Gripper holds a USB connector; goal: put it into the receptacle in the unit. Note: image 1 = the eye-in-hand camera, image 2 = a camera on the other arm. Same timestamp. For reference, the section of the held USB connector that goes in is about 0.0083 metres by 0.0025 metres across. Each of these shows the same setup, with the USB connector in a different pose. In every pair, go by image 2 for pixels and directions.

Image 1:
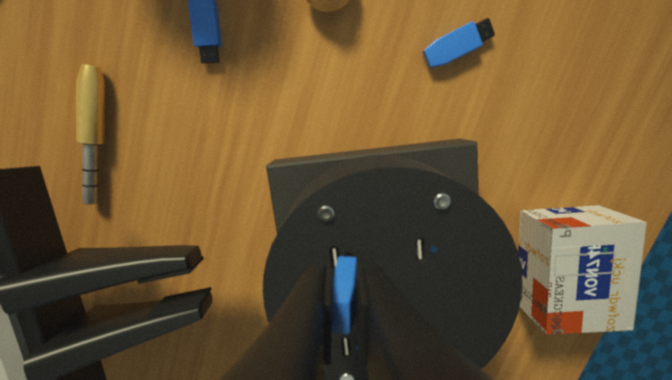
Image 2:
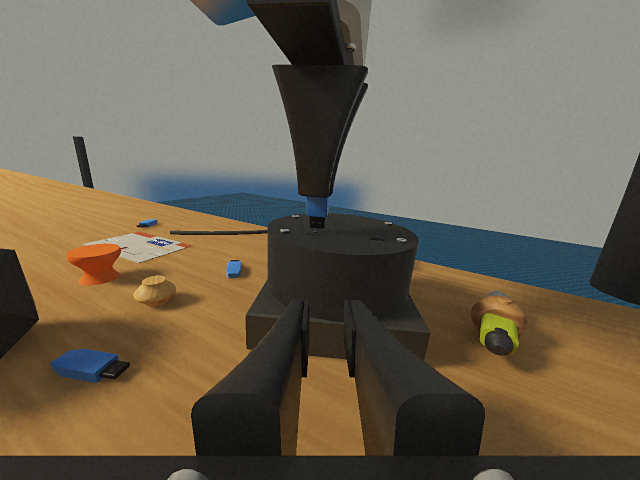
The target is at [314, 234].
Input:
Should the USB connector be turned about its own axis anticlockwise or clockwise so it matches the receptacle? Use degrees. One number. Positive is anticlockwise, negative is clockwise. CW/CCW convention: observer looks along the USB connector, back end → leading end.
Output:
7
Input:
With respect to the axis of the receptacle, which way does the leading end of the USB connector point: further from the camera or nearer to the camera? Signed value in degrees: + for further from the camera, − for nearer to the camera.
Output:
4
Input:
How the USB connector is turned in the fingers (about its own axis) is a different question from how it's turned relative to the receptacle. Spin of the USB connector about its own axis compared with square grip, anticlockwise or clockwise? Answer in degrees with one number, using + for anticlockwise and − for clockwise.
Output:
0

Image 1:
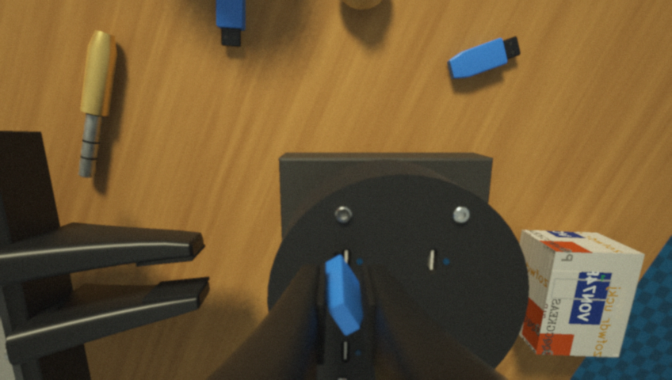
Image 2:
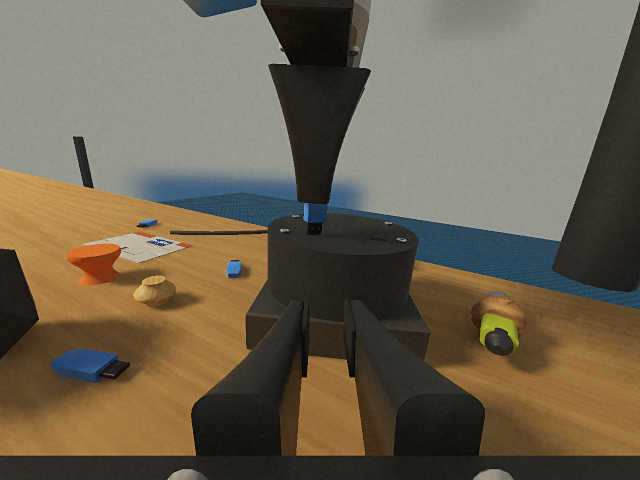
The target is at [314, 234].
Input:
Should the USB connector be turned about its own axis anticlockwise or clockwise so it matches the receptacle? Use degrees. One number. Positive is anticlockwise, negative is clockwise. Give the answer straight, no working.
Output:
-31
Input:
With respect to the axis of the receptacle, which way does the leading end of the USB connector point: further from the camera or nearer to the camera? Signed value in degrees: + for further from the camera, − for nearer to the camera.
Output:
0
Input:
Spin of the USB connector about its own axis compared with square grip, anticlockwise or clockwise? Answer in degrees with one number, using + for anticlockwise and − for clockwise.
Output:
31

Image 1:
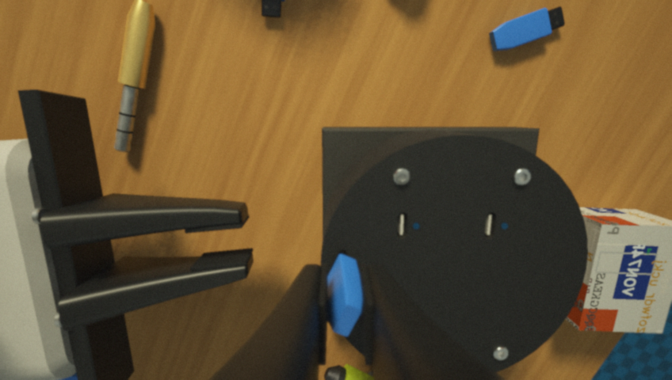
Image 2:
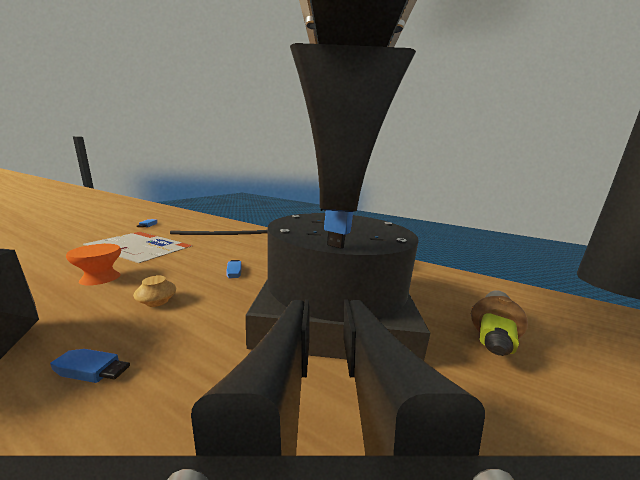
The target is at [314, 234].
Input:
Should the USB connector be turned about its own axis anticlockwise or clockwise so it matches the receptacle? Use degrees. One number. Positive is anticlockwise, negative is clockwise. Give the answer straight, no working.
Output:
25
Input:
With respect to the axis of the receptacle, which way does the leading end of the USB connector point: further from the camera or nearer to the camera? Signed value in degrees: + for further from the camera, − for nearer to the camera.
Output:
-3
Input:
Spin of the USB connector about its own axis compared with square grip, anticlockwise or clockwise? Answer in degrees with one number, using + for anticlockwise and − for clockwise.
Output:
-25

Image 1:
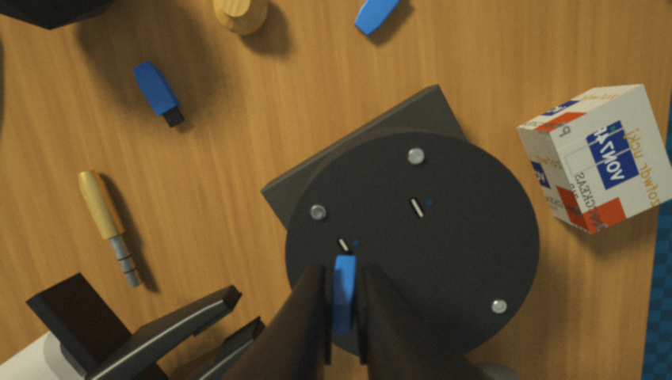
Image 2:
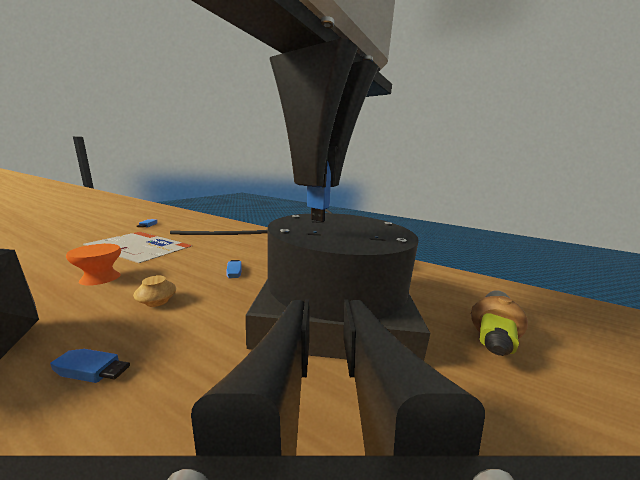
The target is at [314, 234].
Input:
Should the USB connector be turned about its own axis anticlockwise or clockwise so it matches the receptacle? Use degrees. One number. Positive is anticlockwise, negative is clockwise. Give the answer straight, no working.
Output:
31
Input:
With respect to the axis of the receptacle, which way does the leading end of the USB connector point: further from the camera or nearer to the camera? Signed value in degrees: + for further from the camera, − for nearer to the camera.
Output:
3
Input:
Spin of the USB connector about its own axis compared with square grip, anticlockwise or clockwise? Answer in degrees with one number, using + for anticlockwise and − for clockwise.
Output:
0

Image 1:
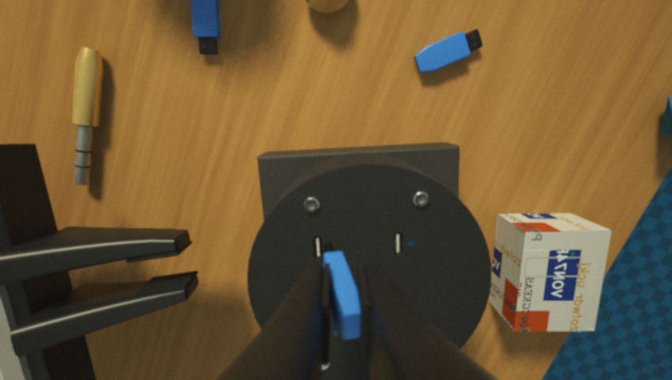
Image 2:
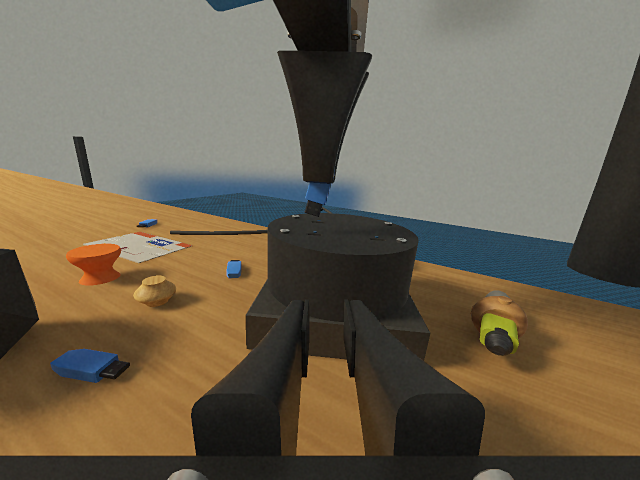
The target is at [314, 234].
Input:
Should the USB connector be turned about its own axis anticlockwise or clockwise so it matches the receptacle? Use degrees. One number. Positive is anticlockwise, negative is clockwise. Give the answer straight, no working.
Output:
3
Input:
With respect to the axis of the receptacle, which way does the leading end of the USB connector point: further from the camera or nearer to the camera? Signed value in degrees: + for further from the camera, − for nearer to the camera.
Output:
-11
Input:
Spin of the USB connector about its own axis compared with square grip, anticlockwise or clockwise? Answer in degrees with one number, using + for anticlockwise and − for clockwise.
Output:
-1
